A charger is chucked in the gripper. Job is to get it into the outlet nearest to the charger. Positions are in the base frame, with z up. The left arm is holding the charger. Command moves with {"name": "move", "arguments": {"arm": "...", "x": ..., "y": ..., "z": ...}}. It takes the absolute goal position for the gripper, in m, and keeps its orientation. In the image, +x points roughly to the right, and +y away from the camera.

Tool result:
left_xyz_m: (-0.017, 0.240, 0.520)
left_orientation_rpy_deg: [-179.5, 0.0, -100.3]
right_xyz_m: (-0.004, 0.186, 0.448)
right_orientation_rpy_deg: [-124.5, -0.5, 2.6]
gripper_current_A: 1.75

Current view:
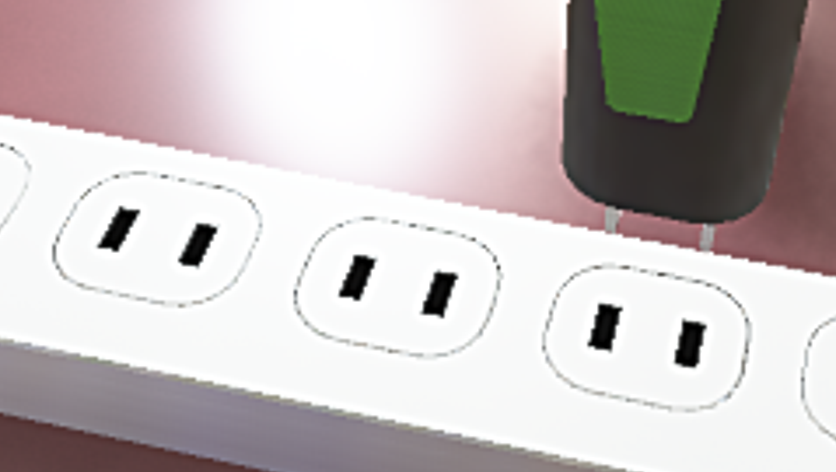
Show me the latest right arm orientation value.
[-124.5, -0.5, 2.6]
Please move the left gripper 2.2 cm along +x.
{"name": "move", "arguments": {"arm": "left", "x": 0.005, "y": 0.240, "z": 0.520}}
